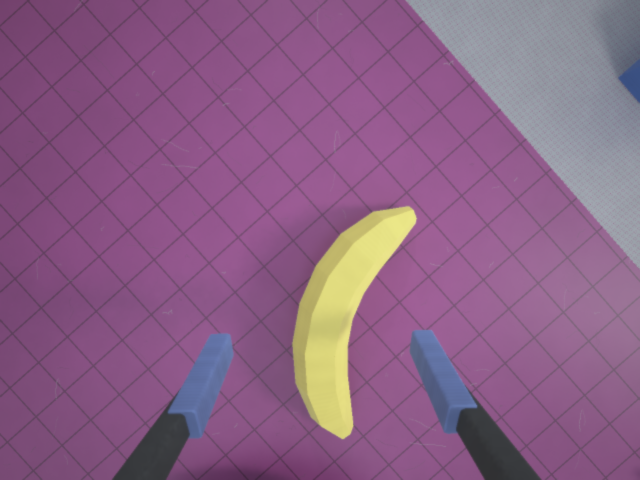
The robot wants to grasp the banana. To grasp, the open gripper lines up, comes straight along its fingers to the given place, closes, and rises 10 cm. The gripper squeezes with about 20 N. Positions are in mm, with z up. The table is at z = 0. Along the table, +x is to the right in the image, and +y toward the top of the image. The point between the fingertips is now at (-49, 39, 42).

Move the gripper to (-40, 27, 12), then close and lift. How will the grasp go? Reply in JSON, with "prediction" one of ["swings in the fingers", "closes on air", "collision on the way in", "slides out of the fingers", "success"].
{"prediction": "success"}
